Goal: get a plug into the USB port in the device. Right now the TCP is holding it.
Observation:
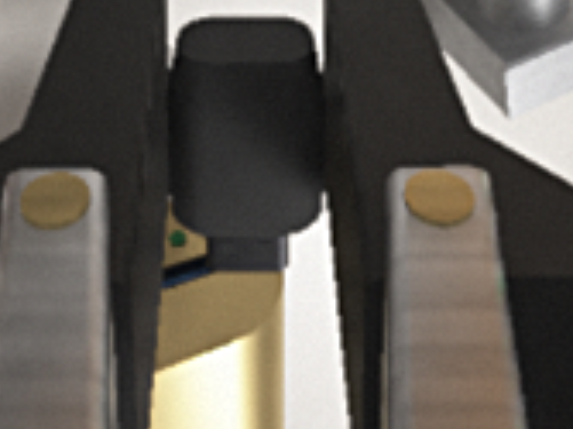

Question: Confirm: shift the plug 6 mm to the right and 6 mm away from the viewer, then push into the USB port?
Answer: No. That move goes the wrong way. Turn the plug 23° anticlockwise, as seen from its back end. Shift the plug 6 mm to the left and 6 mm away from the viewer. Then guide it straight in.
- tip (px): (247, 264)
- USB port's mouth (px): (191, 269)
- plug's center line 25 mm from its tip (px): (245, 47)
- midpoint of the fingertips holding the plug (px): (245, 58)
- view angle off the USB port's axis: 45°
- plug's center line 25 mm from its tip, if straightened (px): (245, 46)
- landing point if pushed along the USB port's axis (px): (248, 312)
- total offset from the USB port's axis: 8 mm
